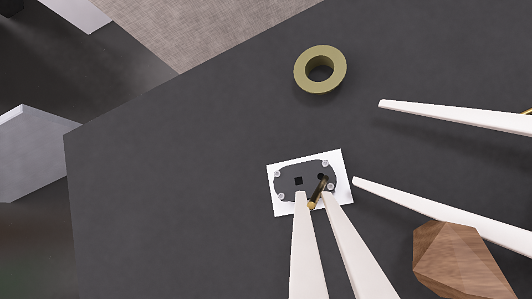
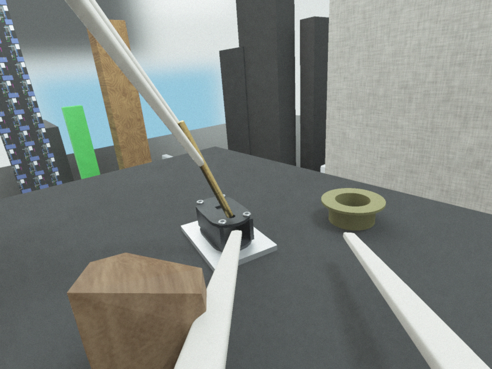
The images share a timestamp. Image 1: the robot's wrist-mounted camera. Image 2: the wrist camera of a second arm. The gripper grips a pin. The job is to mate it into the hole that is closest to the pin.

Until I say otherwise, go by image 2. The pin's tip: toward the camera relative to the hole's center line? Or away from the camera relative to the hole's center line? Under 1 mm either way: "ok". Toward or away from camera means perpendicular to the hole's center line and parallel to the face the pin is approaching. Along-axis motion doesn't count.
toward

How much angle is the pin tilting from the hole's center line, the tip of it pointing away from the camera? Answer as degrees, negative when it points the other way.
3

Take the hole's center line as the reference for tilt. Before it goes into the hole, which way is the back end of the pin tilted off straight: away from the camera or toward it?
The back end is tilted 3° toward the camera.

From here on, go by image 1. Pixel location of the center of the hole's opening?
(320, 176)

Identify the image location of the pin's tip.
(325, 177)

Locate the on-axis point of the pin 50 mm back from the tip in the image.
(316, 195)

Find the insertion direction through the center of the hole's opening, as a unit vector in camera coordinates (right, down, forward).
[0.29, 0.23, 0.93]

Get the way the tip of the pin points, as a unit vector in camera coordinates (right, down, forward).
[0.31, -0.12, 0.94]

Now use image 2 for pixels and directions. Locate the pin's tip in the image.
(230, 216)

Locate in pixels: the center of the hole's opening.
(231, 216)

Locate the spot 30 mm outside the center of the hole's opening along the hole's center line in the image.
(227, 175)

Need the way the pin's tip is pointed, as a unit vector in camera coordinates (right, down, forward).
[0.40, 0.83, 0.39]

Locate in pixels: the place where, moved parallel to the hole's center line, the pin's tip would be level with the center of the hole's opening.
(230, 219)

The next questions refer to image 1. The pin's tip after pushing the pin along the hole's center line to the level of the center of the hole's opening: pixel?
(326, 178)
